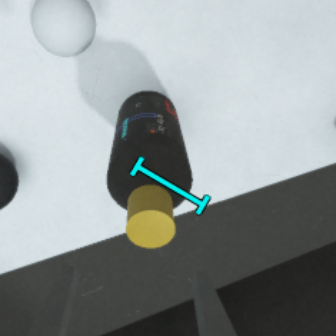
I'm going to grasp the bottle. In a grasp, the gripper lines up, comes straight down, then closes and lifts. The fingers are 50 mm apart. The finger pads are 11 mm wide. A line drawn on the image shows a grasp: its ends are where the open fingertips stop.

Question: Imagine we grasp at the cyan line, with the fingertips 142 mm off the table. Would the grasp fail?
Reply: Yes.
